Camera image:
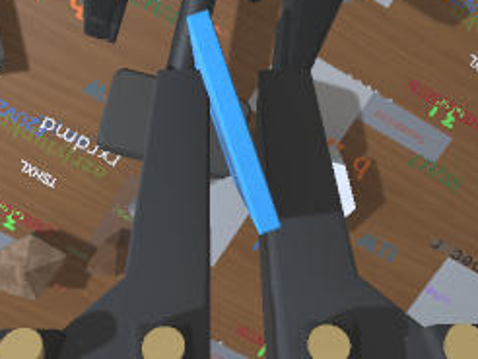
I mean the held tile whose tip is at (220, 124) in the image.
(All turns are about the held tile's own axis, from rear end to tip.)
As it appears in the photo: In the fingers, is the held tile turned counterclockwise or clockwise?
counterclockwise
